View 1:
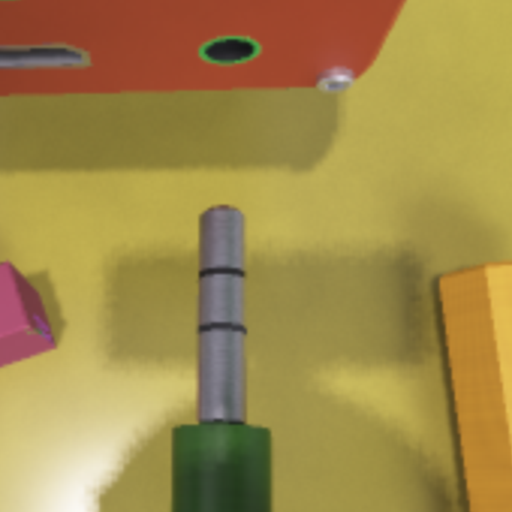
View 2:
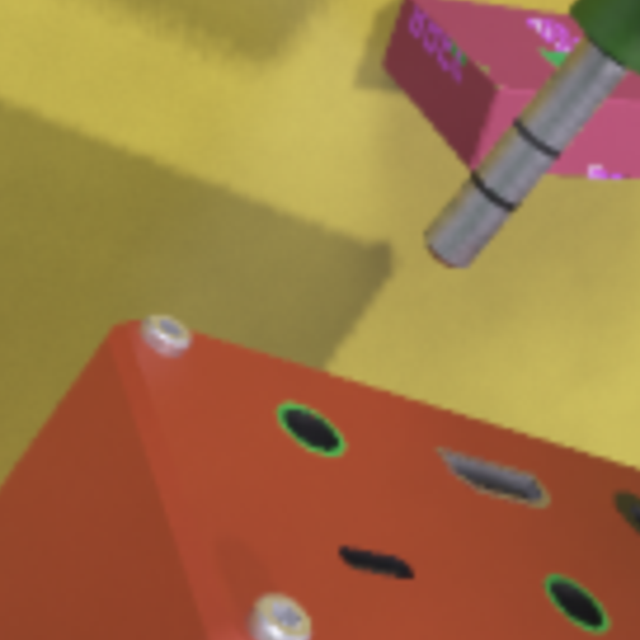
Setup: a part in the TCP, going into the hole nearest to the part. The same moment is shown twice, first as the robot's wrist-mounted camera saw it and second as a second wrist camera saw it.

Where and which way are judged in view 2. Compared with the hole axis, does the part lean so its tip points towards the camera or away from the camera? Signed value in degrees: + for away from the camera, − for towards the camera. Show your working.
If it were straight, the part would be seen about 75° from end-on
It's seen about 70° from end-on
Its rear end leans 75 - 70 = 5° towards the camera, so its tip points away from the camera
Answer: 5

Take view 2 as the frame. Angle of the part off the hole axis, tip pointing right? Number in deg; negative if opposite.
-4

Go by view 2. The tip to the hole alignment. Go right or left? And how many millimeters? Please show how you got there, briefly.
Tip at (441, 255), hole at (311, 429)
Gap along the axis ≈ 23.1 mm
Pushed straight in, it lands at (319, 431)
Its miss has a component of 8.3 px right
Scale that way ≈ 9.17 px/mm
Offset = 8.3 / 9.17 = 0.9 mm
Answer: 0.9 mm left
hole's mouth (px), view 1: (229, 50)
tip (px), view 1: (222, 211)
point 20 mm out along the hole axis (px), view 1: (230, 189)
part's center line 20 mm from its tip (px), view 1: (221, 354)
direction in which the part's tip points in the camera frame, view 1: [0.04, -0.97, 0.23]
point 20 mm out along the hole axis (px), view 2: (417, 275)
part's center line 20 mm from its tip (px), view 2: (555, 115)
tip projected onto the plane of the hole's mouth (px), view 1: (221, 51)
